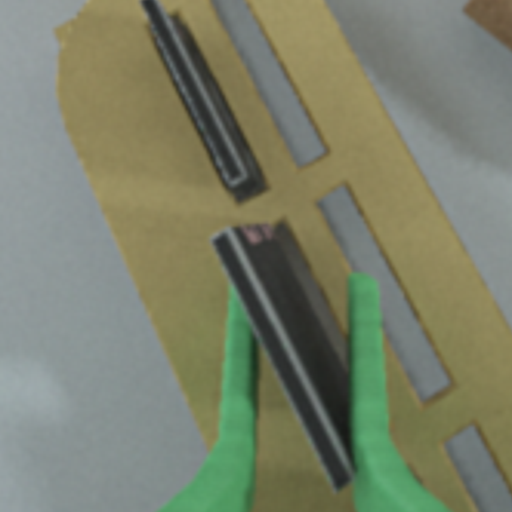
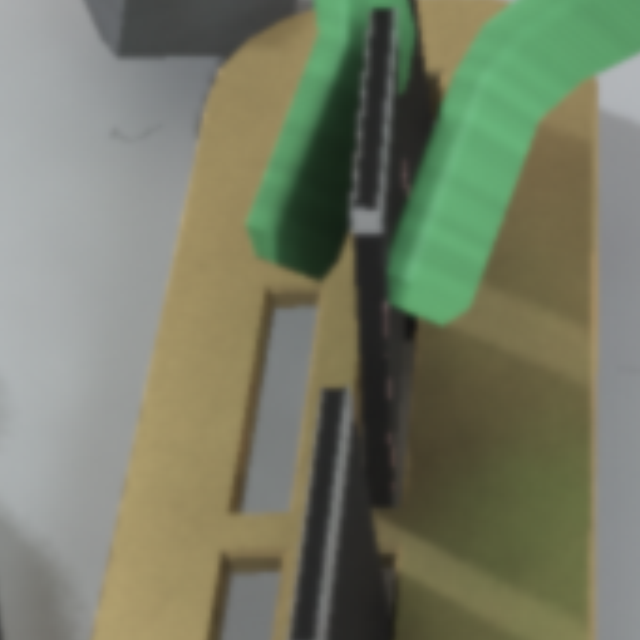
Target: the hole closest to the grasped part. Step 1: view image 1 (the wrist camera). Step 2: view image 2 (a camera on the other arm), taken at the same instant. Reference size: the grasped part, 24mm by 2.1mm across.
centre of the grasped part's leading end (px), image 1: (308,317)
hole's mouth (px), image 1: (319,329)
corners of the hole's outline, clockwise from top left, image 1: (253,238), (283,220), (389,427), (357,448)
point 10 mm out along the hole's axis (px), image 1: (320,338)
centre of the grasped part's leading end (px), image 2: (387,399)
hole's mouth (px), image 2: (385,388)
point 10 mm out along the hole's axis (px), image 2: (370,301)
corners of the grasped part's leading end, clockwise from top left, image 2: (382,298), (406,298), (393,509), (367,509)
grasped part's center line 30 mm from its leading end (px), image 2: (376,123)
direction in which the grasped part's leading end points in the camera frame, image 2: [-0.02, 0.74, 0.67]
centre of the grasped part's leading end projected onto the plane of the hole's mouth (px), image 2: (388,404)
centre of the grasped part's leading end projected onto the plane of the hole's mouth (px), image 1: (308,317)

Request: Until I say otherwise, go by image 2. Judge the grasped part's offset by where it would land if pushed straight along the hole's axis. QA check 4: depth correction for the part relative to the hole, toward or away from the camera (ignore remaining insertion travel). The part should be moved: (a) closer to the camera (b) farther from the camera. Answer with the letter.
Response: b

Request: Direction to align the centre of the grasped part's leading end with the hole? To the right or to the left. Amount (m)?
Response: 0.000 m

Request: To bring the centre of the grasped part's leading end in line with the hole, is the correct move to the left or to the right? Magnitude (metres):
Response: 0.000 m

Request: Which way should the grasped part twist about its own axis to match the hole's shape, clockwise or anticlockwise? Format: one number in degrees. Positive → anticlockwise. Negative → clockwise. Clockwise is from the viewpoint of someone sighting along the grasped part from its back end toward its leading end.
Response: -1

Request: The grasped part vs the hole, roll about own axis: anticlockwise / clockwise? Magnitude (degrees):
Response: anticlockwise, 1 degree

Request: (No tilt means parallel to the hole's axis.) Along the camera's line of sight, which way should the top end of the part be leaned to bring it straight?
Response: Away from the camera

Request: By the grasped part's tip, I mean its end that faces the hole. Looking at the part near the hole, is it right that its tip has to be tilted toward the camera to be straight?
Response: Yes

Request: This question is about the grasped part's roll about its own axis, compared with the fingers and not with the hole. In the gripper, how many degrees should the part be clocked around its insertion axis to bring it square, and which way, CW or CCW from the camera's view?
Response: 30° CW

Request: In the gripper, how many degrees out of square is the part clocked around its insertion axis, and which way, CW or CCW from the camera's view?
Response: 30° CCW

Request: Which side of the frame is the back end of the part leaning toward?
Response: Right
